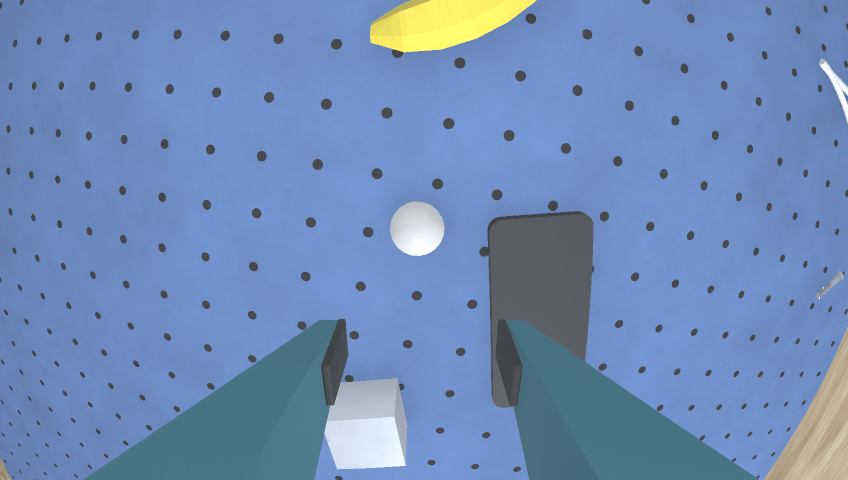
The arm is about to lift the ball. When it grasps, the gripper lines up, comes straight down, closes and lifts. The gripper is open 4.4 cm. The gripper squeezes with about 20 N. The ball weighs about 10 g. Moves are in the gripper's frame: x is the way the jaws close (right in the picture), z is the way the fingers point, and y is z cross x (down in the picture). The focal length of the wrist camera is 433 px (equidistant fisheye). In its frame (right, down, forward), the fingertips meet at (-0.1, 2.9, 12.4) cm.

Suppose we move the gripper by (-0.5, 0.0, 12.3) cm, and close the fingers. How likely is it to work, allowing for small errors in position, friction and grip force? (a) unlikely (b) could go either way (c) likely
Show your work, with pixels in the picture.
Open fingertips: (374, 230) and (452, 230)
Their height above the table: 2.7 cm
Way in: clear.
The fingers overlap it by 0.5 cm from their tips.
They meet a corner or a slope.
That's too steep for friction to hold.
Answer: a

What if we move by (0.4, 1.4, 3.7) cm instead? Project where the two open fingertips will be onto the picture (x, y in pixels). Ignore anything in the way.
(373, 322) and (488, 322)

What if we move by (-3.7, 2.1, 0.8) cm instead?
(252, 372) and (377, 379)

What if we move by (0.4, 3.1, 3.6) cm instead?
(376, 361) and (486, 361)

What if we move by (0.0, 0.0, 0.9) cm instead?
(351, 322) and (491, 323)

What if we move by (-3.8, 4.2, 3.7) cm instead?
(280, 377) and (382, 382)

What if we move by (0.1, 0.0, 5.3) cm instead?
(369, 273) and (477, 273)

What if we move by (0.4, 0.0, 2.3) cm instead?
(370, 304) and (498, 304)

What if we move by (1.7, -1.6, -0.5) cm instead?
(404, 296) and (564, 295)
